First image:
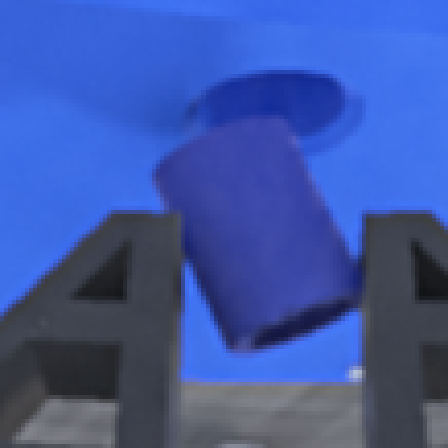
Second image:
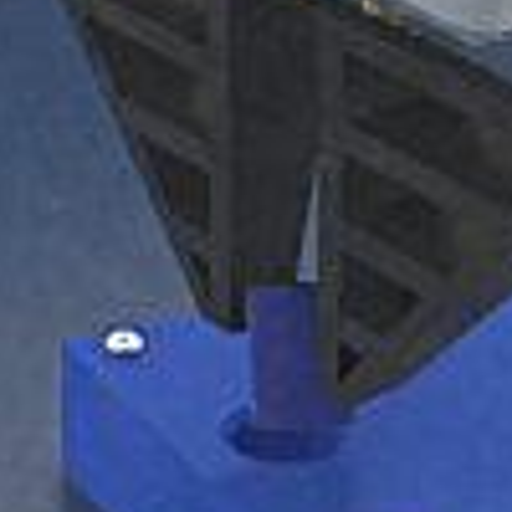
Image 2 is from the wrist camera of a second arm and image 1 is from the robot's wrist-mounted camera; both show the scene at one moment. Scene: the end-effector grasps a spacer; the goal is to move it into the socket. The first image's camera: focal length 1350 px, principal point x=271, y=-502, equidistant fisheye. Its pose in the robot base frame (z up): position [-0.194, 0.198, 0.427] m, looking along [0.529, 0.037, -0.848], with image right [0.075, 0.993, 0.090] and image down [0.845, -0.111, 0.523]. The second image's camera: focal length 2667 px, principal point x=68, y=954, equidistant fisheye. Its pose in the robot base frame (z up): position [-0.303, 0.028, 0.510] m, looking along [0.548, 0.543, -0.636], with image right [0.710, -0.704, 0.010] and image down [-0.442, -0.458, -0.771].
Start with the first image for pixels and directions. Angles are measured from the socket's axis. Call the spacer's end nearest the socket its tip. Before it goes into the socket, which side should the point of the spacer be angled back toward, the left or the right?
It should be angled back toward the right.
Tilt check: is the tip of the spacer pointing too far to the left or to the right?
left
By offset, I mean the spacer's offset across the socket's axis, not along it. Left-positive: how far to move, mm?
-4.4 mm
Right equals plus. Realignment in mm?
4.4 mm
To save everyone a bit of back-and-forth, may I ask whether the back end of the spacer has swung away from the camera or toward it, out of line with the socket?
Away
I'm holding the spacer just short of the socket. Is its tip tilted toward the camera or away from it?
Toward the camera.
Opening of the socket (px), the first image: x=273, y=119
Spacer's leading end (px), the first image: x=220, y=153
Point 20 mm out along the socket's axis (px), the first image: x=300, y=347
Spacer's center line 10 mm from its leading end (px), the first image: x=272, y=266
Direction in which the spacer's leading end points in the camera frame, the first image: [-0.40, -0.61, 0.69]
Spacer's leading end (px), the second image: x=304, y=422
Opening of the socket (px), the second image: x=282, y=432
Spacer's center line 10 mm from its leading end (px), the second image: x=299, y=331
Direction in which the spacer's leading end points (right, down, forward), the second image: [0.07, 0.94, 0.33]
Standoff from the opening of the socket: 3.6 mm
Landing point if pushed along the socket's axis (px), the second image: x=302, y=450
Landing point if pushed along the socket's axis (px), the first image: x=217, y=115
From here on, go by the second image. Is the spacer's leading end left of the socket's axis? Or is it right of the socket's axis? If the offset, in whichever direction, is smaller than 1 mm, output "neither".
Right
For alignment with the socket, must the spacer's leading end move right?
No
